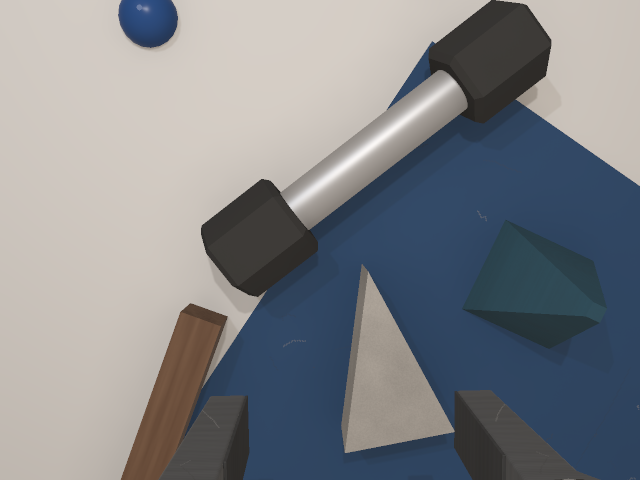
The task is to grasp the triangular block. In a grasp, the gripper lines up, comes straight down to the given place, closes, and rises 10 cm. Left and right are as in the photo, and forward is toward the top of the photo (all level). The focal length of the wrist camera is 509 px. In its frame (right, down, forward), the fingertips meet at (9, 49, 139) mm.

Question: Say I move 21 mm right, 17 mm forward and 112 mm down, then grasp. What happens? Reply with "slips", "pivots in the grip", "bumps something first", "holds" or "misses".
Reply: misses

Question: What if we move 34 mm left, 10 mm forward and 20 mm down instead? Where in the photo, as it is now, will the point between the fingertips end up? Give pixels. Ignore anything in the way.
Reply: (237, 363)

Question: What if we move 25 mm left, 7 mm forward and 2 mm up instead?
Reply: (257, 398)

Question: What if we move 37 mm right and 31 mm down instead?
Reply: (455, 380)

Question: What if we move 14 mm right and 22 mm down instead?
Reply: (390, 391)

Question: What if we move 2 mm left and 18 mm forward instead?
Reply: (343, 356)

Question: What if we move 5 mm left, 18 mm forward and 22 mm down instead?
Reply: (330, 335)

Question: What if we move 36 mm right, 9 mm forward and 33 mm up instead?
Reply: (536, 448)
